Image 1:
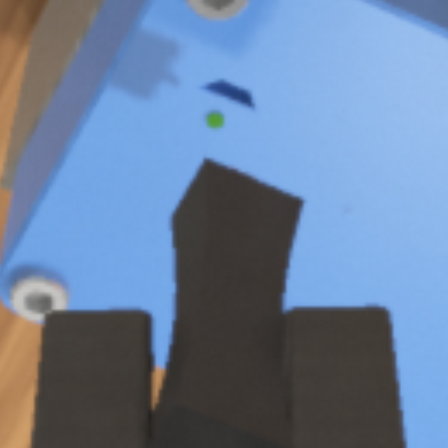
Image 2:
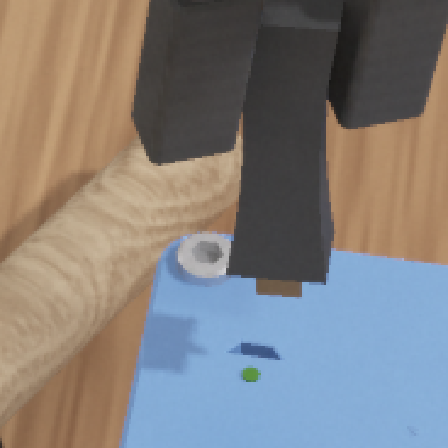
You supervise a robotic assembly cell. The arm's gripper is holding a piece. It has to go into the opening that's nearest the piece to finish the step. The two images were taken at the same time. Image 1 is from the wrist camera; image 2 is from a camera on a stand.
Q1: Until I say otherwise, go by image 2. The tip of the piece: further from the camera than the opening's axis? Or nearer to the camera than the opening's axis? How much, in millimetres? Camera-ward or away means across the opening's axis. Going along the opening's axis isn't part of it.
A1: 1.4 mm nearer
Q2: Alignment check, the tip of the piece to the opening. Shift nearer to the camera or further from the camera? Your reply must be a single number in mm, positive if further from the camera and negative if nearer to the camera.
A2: 1.4
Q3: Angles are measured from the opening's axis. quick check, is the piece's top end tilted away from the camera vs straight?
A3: yes
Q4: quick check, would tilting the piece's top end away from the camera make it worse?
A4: yes
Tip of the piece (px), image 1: (239, 175)
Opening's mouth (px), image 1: (231, 92)
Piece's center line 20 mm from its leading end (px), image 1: (229, 297)
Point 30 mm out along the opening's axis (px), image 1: (225, 282)
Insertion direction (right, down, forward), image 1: [-0.01, -0.57, 0.82]
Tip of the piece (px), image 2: (278, 292)
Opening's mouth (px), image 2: (255, 349)
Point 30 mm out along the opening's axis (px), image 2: (277, 165)
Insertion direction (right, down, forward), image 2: [0.02, 0.59, 0.81]
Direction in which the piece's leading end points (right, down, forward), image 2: [0.07, 0.65, 0.76]
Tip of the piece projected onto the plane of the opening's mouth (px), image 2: (270, 360)
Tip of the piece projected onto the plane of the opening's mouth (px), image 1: (241, 108)
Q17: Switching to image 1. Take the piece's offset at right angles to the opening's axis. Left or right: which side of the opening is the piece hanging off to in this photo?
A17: right
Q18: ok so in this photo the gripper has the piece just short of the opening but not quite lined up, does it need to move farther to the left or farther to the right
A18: farther to the left
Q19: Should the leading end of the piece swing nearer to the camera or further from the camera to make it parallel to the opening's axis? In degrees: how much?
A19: 5 degrees nearer
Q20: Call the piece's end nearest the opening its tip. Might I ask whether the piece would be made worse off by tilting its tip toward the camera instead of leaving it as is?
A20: No
